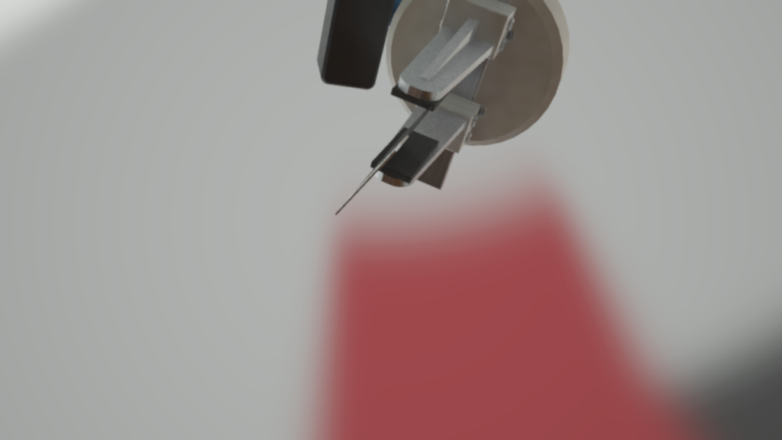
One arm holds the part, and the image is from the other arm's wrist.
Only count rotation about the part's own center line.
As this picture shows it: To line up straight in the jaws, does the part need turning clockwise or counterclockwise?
counterclockwise
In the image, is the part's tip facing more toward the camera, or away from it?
toward
